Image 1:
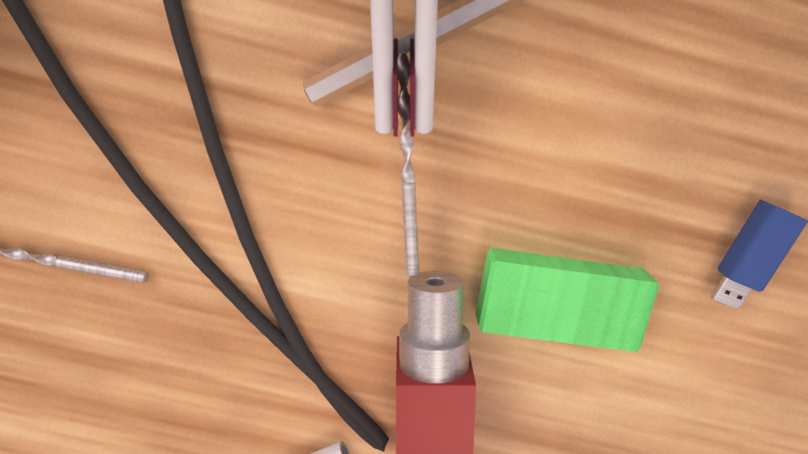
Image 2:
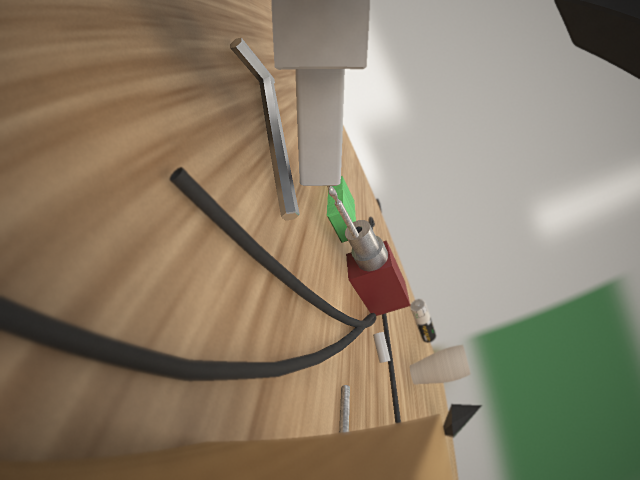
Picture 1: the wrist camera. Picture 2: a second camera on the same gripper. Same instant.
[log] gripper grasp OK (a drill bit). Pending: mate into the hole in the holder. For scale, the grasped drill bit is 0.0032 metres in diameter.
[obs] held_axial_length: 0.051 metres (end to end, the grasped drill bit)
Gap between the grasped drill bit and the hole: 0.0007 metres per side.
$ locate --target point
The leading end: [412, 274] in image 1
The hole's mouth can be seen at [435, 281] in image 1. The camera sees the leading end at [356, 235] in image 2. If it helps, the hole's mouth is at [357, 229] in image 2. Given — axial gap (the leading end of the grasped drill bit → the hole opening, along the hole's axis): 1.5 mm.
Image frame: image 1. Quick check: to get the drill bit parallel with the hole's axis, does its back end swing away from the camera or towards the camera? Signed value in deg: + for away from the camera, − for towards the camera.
1
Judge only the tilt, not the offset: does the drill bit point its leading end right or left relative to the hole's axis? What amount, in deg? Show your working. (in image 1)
Leading end at [412, 274]
50 mm back along its center line: [402, 58]
If it were straight, that would be at [413, 58]
The difference has a component of 11.2 px left
At about 4.69 px/mm, that's 11.2 / 4.69 = 2.4 mm
Its back end leans asin(2.4 / 50) = 3° that way, so its leading end points right
Final answer: 3° right
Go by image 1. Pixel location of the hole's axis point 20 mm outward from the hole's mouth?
[437, 200]
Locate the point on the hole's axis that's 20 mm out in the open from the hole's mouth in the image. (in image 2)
[341, 200]
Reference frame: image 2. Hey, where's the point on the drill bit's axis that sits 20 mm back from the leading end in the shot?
[340, 206]
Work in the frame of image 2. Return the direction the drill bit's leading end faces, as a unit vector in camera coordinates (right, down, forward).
[0.41, 0.62, 0.67]
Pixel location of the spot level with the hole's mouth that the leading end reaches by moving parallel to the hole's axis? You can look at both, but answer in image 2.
[357, 237]
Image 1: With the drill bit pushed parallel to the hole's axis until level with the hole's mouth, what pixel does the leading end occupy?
[412, 280]
